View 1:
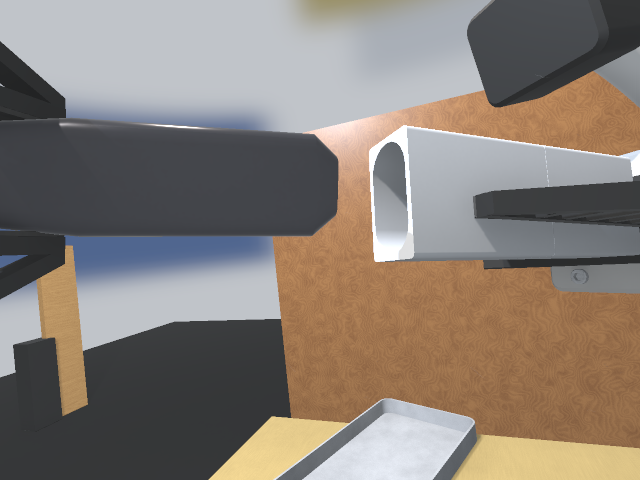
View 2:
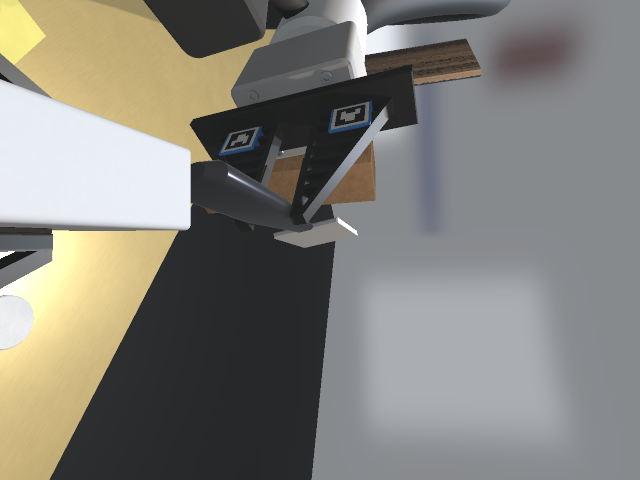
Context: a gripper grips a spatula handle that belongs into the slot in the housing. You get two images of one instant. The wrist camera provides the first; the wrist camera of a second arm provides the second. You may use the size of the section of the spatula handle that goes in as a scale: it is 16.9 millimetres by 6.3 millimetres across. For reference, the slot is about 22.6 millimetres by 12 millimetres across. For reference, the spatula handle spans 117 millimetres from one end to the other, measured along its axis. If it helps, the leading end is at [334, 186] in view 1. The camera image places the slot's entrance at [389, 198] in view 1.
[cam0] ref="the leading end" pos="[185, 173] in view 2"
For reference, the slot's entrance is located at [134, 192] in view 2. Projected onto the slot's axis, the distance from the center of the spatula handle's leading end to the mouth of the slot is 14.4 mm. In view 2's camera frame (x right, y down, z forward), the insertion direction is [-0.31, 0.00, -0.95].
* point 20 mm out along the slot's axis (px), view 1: [293, 192]
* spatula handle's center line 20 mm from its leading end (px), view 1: [212, 182]
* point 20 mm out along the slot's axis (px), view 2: [201, 202]
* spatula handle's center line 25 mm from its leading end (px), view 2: [242, 199]
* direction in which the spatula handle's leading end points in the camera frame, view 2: [-0.31, -0.13, -0.94]
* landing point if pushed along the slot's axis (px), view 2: [133, 160]
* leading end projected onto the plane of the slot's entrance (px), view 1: [406, 191]
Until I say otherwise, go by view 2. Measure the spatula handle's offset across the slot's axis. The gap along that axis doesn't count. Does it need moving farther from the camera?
No.
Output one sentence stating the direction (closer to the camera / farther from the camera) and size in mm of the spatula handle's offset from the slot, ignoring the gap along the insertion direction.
The spatula handle is 1.3 mm farther from the camera.
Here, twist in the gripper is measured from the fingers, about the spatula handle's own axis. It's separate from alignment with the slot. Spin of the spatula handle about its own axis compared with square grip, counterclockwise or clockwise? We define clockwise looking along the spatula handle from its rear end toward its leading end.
clockwise
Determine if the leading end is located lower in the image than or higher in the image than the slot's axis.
higher
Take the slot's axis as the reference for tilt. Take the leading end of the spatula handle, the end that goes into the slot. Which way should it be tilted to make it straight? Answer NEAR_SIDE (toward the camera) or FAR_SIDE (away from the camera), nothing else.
NEAR_SIDE
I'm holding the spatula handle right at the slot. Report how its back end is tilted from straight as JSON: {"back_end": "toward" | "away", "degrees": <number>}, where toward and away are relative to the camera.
{"back_end": "toward", "degrees": 2}
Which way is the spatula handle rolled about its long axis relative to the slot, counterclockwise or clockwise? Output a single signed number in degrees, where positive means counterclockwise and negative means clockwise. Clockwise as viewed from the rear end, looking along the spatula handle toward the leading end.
-13
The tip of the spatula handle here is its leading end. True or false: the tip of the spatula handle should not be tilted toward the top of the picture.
True
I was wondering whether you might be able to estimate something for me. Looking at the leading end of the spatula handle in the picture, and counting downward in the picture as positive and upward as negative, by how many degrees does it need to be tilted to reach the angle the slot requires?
+7°
